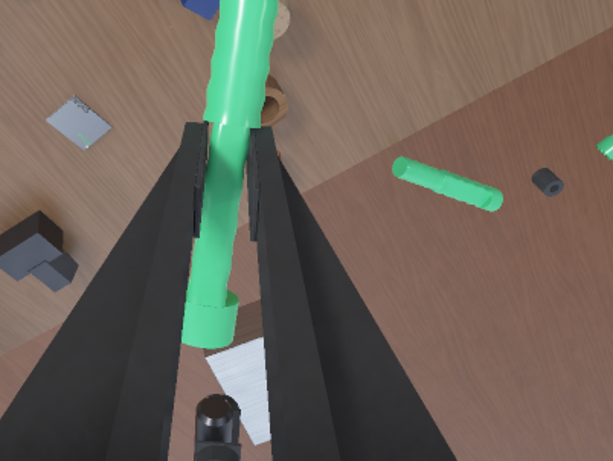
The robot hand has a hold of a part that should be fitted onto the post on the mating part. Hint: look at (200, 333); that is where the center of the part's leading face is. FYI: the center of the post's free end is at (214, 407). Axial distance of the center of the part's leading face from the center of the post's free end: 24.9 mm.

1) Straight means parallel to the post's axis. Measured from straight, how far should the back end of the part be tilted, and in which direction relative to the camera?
18°, toward the camera
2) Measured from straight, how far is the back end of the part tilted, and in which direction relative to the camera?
18°, away from the camera
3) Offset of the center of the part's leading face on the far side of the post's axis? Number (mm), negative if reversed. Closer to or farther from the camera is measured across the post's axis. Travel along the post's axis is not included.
0
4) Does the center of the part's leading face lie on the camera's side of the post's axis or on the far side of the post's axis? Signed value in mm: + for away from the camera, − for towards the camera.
0
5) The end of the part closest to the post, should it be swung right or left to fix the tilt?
It should be swung right.
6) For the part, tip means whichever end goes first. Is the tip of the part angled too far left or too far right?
Too far left
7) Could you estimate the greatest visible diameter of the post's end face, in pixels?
29 px
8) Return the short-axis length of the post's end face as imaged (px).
23 px
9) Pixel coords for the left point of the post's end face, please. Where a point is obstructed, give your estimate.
(200, 406)
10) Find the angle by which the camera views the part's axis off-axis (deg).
68°
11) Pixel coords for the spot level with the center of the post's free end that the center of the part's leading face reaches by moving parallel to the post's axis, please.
(197, 407)
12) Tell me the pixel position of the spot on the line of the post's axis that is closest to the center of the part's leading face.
(218, 334)
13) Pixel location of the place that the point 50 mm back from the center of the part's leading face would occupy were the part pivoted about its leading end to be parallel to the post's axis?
(207, 162)
